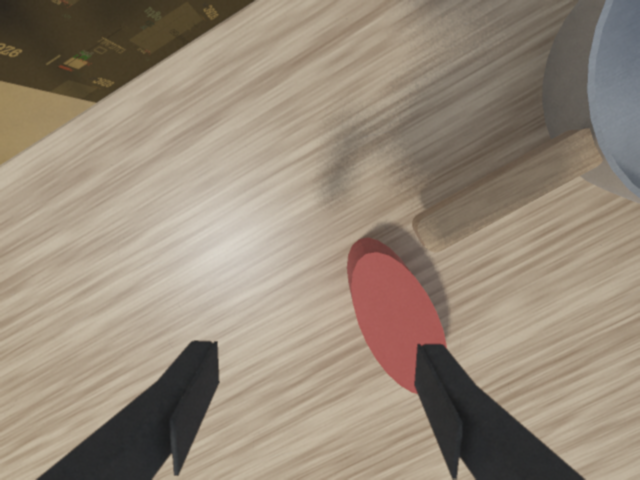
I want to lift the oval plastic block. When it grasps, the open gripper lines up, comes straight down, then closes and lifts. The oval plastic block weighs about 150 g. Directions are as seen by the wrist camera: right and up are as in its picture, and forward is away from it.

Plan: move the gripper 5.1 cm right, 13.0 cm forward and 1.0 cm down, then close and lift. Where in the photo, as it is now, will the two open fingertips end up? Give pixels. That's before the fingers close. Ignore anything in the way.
(347, 316) and (445, 317)

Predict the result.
It's held firmly, and lifts cleanly.
